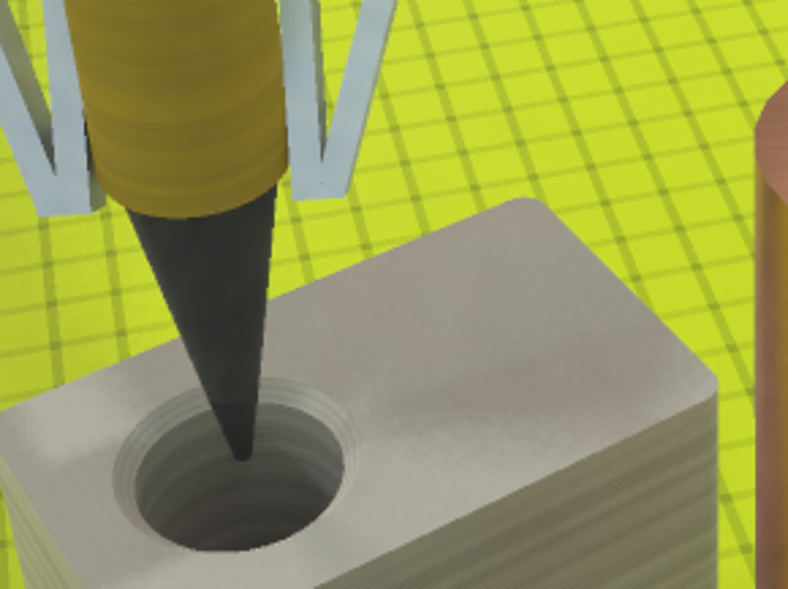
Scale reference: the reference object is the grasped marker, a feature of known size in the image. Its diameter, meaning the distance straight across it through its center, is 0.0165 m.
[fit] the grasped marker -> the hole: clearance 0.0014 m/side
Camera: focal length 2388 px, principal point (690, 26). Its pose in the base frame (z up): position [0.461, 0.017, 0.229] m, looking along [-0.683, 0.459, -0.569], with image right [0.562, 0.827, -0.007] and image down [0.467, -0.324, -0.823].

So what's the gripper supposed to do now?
It's lined up and straight, so guide it straight in.
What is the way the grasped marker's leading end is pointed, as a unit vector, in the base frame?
[0.00, 0.00, -1.00]
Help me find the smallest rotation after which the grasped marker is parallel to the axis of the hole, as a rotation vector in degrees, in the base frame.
[0, 0, 0]
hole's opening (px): (237, 461)
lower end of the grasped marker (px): (242, 455)
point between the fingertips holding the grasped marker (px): (197, 203)
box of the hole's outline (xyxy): [131, 389, 342, 539]
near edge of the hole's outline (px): (249, 536)
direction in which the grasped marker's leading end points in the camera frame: [0.01, 0.82, 0.57]
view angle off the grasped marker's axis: 46°
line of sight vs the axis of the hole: 46°
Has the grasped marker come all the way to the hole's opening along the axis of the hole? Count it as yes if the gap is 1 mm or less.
yes
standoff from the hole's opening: 0.2 mm
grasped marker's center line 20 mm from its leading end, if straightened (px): (216, 290)
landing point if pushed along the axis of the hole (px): (243, 456)
